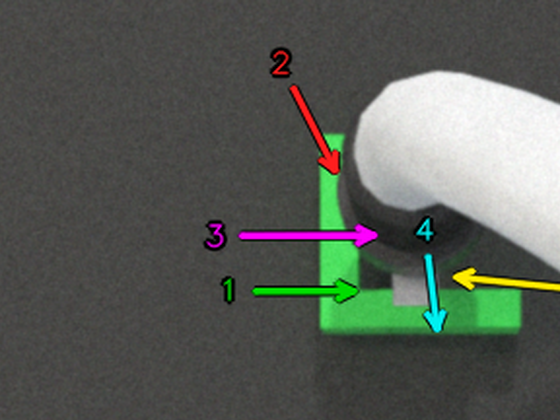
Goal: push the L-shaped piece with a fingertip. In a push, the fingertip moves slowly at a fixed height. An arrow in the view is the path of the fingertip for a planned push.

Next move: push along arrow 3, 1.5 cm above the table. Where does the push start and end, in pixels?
From [241, 235] to [373, 235]

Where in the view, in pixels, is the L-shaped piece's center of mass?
[385, 270]

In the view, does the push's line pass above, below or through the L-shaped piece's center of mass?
Above it

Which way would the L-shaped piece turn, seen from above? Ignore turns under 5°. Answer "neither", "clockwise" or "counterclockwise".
clockwise
